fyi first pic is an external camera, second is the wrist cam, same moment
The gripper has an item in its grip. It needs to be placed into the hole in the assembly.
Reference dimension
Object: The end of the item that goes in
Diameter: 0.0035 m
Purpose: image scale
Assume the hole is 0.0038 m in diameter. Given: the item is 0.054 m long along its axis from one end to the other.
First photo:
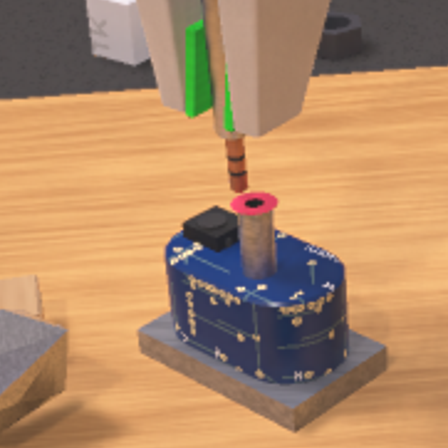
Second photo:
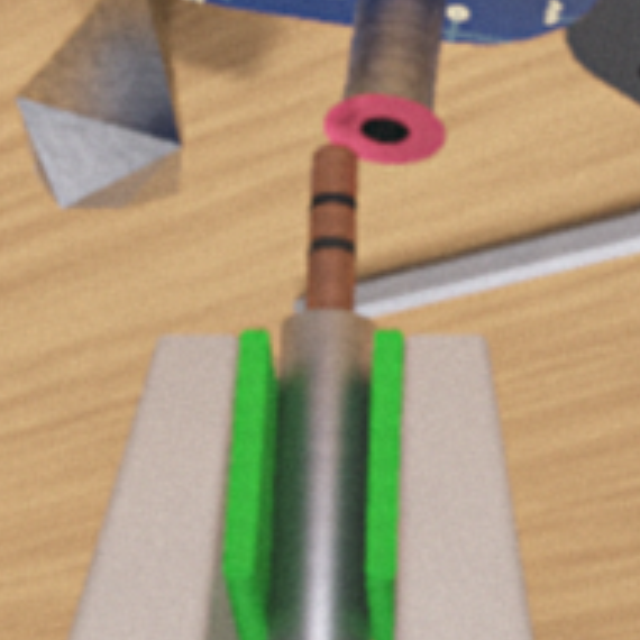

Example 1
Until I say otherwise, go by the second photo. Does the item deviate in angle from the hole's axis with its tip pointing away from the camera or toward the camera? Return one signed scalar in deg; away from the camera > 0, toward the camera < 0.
-6
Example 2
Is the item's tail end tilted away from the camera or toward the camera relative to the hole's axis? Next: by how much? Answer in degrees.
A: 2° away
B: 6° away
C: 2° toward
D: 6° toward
B
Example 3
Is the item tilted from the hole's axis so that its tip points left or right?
Left
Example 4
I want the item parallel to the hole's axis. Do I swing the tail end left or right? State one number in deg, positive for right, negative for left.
-6
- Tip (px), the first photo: (239, 189)
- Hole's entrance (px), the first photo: (254, 203)
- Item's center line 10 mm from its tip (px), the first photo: (235, 146)
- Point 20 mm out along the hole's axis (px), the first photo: (246, 108)
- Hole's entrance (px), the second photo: (384, 130)
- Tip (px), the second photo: (335, 150)
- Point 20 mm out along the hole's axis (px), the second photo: (353, 371)
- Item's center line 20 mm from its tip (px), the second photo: (326, 408)
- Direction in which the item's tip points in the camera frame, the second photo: [0.00, -0.90, 0.44]
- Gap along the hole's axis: 2 mm
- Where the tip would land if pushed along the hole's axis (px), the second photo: (338, 126)
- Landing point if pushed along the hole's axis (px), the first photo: (240, 199)
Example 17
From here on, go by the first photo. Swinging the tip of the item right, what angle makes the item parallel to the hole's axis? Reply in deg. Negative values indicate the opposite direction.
0
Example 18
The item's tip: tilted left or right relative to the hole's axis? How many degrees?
0°
